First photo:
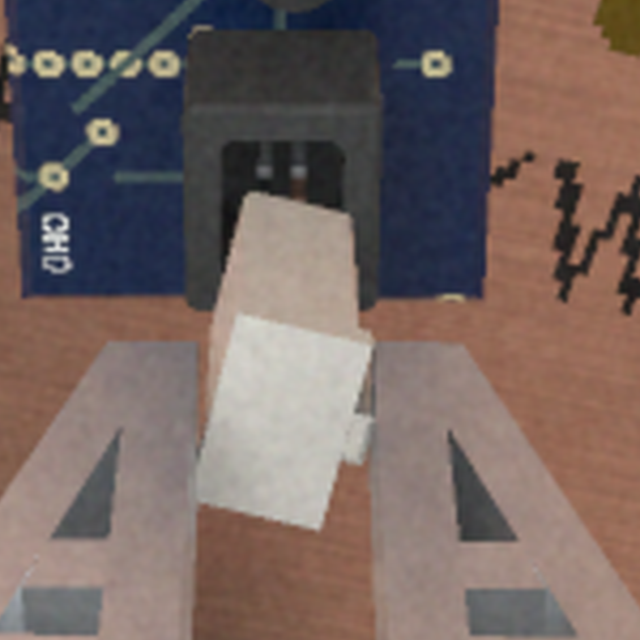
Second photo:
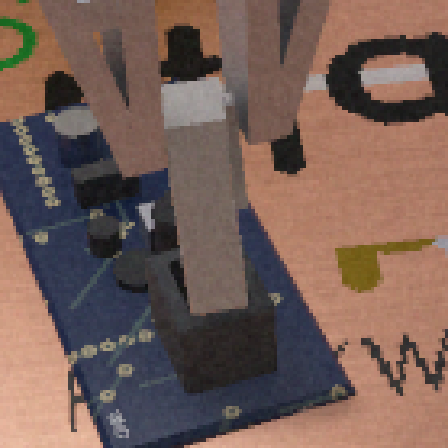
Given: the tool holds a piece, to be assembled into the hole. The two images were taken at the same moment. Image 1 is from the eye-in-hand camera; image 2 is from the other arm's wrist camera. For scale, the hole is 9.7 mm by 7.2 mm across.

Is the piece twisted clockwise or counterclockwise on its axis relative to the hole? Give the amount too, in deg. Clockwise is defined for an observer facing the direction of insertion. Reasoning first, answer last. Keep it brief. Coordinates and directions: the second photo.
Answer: Across its tip, its midline runs from (189, 295) to (246, 287)
Matched to the hole, that would run from (190, 299) to (244, 284)
So it's rolled about 14° clockwise
Final answer: 14 degrees clockwise
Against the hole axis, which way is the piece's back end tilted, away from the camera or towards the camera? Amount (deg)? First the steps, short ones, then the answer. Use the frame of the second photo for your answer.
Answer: If it were straight, the piece would be seen about 47° from end-on
It's seen about 59° from end-on
Its back end leans 59 - 47 = 12° away from the camera, so its tip points towards the camera
Final answer: 12 degrees away
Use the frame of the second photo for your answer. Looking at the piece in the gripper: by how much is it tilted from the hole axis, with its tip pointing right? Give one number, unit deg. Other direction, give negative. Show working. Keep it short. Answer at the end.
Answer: Tip at (217, 291)
20 mm back along its center line: (193, 129)
If it were straight, that would be at (206, 148)
The difference has a component of 11.3 px left
At about 9.62 px/mm, that's 11.3 / 9.62 = 1.2 mm
Its back end leans asin(1.2 / 20) = 3° that way, so its tip points right
Final answer: 3
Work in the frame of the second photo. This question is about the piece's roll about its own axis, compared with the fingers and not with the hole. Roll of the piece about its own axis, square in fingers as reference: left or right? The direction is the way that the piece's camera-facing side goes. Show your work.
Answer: Across its tip, its midline runs from (189, 295) to (246, 287)
Square in the fingers, that would run from (190, 299) to (244, 284)
So it's rolled about 14° left
Final answer: left
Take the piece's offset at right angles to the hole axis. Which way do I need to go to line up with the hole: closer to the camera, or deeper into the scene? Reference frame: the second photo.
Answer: Deeper into the scene.
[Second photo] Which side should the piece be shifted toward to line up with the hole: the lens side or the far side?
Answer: the far side
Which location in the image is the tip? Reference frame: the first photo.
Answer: (281, 271)
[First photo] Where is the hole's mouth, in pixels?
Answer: (281, 214)
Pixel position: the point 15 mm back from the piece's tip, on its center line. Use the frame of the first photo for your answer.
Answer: (280, 365)
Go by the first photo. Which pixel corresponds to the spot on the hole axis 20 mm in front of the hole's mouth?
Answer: (280, 406)
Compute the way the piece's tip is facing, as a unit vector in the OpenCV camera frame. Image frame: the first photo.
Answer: [0.01, -0.34, 0.94]
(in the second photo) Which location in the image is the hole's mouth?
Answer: (208, 280)
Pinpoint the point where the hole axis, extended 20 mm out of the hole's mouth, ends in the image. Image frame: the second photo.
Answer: (196, 138)
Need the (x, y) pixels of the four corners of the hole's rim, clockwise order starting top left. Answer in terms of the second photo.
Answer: (165, 262), (224, 246), (252, 299), (192, 316)
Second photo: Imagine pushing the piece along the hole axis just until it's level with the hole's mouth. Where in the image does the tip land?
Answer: (218, 299)
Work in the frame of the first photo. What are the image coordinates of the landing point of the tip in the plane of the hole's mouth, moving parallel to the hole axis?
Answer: (281, 261)
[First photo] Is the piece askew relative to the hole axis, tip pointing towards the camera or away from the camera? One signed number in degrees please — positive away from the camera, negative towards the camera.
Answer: 12
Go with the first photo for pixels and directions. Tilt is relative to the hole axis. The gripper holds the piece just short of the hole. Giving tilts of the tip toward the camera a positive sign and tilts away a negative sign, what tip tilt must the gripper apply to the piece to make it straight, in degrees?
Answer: +12°
